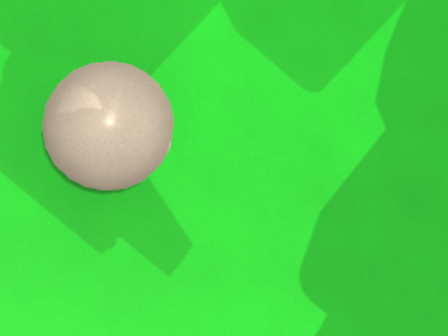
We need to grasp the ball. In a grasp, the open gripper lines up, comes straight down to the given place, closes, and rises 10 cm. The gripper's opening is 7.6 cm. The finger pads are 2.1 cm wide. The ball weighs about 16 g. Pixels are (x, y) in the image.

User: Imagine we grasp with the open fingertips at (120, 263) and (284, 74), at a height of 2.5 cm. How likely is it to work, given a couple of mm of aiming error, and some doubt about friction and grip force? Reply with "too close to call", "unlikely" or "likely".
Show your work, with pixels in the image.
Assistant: Way in: clear.
Between the pads: nothing. They close 0.1 cm to the side of it.
Answer: unlikely
